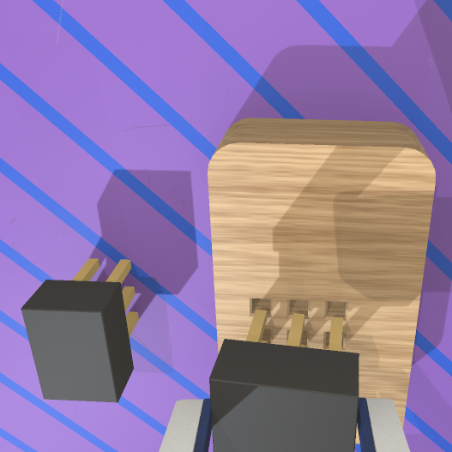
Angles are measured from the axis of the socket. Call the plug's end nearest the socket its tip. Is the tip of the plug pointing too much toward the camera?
No

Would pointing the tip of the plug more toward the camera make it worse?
No

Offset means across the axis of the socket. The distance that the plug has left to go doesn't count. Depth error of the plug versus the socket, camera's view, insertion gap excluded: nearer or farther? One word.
farther

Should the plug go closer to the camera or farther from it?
Closer

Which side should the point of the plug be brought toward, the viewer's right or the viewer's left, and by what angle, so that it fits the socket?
The viewer's left, 5°

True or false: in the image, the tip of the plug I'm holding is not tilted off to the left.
True

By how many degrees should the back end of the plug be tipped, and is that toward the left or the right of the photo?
5°, toward the right.
